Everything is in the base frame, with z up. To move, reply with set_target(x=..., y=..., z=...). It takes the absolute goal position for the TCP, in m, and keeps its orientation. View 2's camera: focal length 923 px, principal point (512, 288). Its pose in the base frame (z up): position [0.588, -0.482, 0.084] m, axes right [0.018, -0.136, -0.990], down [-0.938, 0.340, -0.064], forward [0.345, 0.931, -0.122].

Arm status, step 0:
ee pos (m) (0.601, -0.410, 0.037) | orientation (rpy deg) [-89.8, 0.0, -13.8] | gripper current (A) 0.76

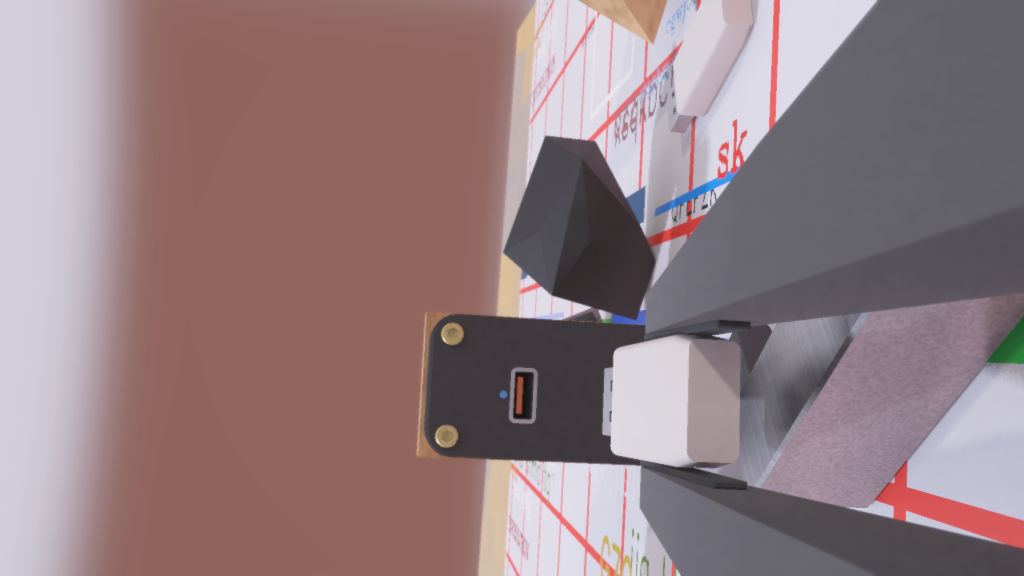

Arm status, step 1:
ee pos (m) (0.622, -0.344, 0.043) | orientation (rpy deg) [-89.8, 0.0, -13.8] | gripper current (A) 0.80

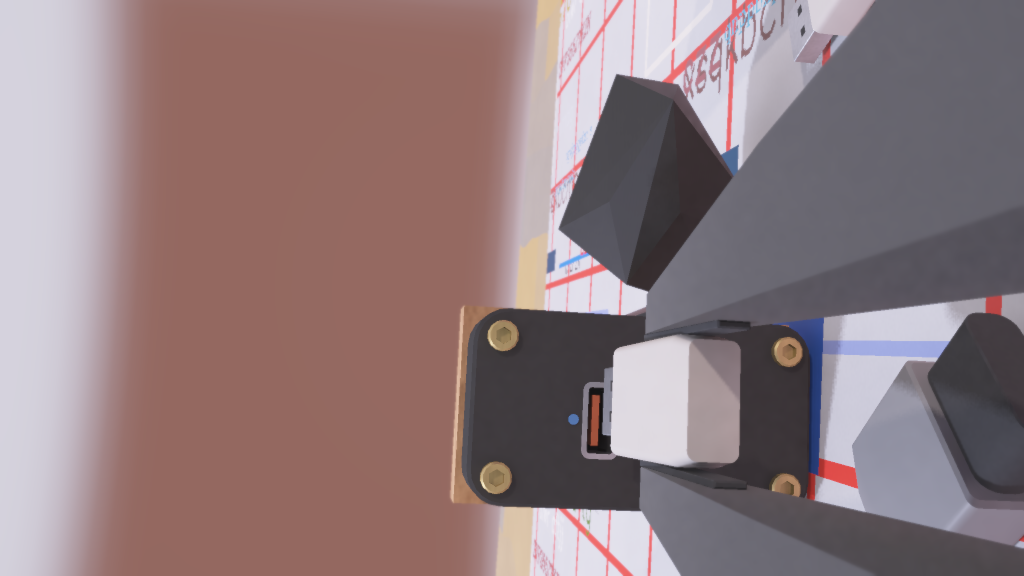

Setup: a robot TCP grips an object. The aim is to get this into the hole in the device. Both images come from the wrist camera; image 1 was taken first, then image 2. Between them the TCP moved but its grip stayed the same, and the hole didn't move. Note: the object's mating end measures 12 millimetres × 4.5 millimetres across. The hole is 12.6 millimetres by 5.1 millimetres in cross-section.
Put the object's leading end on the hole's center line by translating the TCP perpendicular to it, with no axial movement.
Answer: set_target(x=0.618, y=-0.343, z=0.043)
